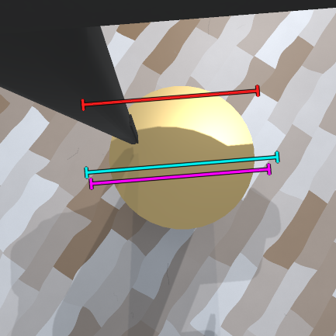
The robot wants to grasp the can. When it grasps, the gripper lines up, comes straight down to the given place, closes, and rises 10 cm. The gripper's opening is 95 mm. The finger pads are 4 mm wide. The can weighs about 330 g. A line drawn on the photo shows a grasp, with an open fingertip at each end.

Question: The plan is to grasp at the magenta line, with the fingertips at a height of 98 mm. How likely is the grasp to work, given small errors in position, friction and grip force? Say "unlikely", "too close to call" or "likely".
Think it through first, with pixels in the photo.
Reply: Open fingertips: [91, 183] and [269, 169]
Way in: clear.
The fingers overlap it by 24 mm from their tips.
Width at the pads: 64 mm
Once gripped, the pads press on it about 5° from head-on.
Weight: about 330 g
Center of mass: [175, 171], 7 mm horizontally from the middle of where it's gripped
The pads can hold that.
Answer: likely
